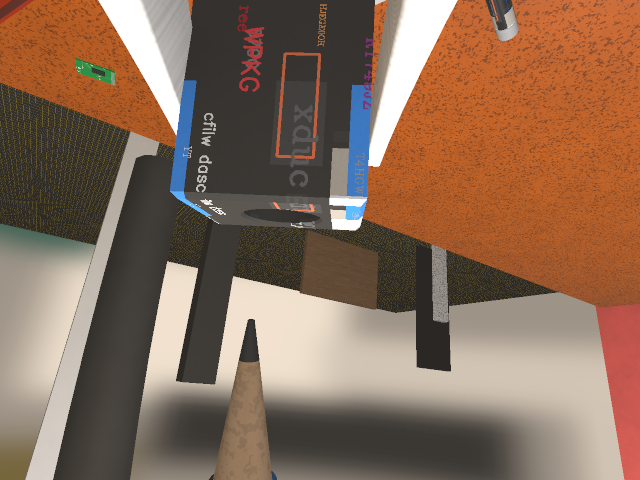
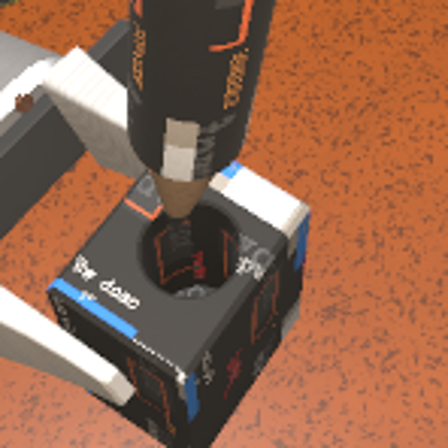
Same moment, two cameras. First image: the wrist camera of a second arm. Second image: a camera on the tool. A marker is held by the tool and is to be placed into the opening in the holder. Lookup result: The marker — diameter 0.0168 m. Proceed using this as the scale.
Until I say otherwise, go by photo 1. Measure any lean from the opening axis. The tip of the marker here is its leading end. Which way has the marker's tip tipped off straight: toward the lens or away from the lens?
Toward the lens, by 6°.

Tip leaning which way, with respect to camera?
Toward the camera.
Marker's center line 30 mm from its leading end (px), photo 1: (244, 442)
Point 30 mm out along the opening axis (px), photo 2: (183, 177)
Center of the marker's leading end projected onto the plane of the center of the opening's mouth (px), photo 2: (182, 281)
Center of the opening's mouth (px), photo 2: (190, 247)
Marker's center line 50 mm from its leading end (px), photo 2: (191, 91)
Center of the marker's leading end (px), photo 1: (251, 319)
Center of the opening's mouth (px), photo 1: (282, 218)

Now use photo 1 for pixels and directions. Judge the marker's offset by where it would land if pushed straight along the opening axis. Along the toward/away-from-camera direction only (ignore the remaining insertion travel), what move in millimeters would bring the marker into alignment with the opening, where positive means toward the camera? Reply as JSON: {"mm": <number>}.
{"mm": 3.8}
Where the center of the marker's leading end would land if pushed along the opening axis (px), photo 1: (259, 219)

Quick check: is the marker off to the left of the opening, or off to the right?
It's off to the left.

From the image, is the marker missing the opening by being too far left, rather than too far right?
Yes
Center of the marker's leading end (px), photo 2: (175, 225)
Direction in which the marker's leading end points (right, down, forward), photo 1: [0.04, -1.00, 0.05]
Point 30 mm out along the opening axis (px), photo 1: (272, 340)

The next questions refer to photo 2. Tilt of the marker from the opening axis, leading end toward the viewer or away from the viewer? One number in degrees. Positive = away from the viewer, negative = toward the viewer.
4
